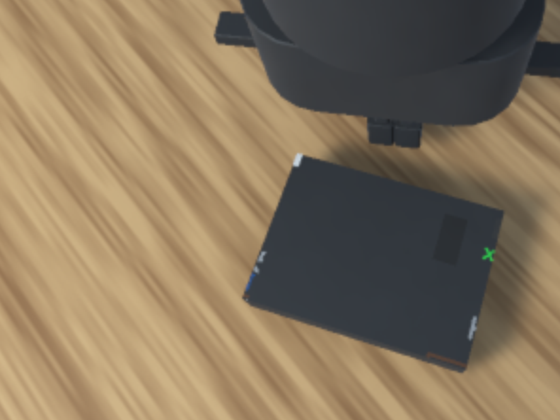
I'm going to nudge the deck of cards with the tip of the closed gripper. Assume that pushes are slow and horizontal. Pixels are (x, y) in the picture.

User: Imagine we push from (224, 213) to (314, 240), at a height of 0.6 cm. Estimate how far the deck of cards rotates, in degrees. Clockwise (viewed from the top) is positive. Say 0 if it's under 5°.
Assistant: 0
